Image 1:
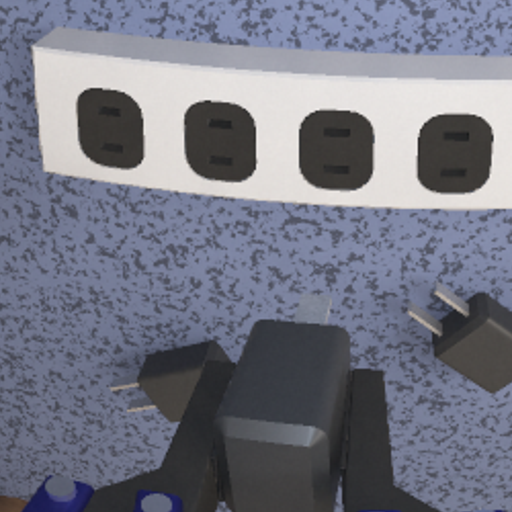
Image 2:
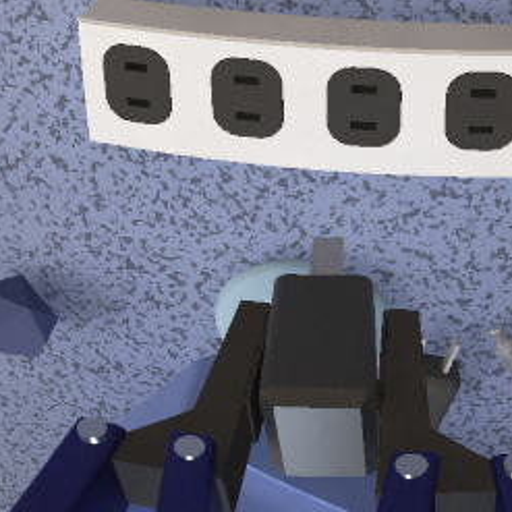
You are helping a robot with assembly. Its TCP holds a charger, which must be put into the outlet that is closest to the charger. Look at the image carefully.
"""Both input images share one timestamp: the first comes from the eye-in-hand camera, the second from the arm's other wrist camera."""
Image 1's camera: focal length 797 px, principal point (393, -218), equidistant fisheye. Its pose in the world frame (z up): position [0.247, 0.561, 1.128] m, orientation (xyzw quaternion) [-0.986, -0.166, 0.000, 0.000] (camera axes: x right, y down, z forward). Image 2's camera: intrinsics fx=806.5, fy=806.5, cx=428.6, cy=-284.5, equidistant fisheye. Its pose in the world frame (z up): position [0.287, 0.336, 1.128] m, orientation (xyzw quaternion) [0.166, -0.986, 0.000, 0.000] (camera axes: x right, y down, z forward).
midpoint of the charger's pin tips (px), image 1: (318, 319)
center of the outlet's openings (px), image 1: (336, 151)
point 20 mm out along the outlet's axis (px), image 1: (331, 182)
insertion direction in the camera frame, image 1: [0.00, 0.00, 1.00]
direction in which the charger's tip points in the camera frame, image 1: [0.07, 0.04, 1.00]
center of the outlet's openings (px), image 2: (363, 108)
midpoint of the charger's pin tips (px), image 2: (330, 260)
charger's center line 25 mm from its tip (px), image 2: (325, 342)
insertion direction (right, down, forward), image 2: [0.00, 0.00, 1.00]
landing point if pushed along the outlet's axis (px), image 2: (359, 99)
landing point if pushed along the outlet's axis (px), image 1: (340, 160)

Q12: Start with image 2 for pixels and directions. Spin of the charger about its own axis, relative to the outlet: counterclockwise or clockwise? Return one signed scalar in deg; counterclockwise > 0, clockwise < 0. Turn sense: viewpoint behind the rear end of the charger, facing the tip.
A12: 2

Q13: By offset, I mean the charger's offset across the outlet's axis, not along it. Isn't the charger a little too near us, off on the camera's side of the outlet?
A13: Yes

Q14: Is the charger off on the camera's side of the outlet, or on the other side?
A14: the camera's side

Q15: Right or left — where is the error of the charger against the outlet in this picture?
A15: Left

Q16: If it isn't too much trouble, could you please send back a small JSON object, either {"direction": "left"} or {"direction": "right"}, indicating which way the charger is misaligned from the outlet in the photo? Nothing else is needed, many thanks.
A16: {"direction": "left"}

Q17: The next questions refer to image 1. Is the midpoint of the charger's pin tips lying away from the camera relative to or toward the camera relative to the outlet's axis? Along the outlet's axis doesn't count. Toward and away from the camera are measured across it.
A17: away

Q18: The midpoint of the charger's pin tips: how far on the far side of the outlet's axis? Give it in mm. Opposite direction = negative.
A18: 3
